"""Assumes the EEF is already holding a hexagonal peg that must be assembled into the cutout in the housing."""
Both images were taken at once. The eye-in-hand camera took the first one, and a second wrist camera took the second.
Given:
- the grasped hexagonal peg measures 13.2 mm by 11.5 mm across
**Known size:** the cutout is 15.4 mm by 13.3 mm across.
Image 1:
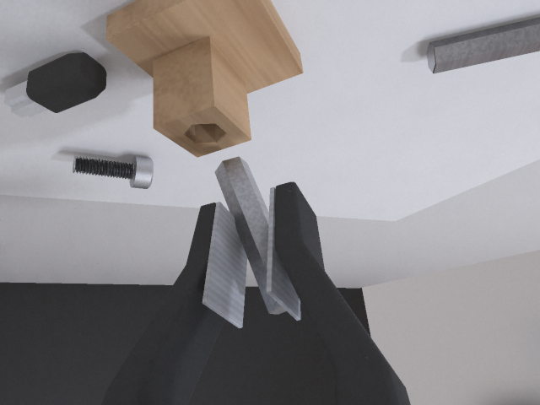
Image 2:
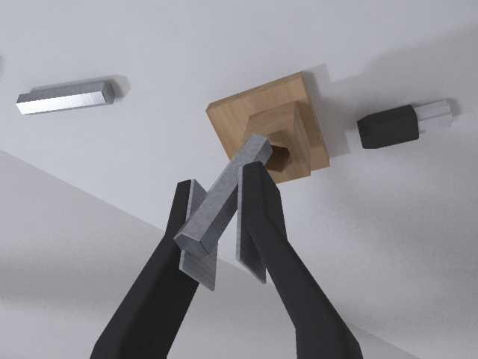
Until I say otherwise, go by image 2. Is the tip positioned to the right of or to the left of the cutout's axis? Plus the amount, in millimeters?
8.7 mm left

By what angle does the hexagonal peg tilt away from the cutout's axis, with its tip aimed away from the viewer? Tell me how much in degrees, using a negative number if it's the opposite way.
-9

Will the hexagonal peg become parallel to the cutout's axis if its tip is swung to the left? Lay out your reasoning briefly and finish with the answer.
Tip at (259, 145)
50 mm back along its center line: (201, 230)
If it were straight, that would be at (240, 225)
The difference has a component of 39.1 px to the left
At about 3.1 px/mm, that's 39.1 / 3.1 = 12.6 mm
Its back end leans asin(12.6 / 50) = 15° that way, so its tip points to the right
Answer: yes

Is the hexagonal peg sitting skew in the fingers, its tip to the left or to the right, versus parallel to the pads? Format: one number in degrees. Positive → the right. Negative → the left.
17

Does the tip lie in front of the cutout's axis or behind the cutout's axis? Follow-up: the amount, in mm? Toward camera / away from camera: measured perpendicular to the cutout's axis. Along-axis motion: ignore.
10.4 mm in front

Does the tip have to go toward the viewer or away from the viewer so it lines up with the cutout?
away
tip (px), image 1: (230, 166)
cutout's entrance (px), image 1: (204, 134)
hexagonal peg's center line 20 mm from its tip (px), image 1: (248, 210)
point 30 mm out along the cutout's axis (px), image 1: (209, 212)
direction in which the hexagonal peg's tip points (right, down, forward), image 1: [-0.37, -0.82, 0.44]
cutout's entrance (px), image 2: (276, 159)
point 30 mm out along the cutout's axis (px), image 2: (270, 199)
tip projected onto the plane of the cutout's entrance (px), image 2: (261, 136)
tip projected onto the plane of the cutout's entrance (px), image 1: (229, 147)

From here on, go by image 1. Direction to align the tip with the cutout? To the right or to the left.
left
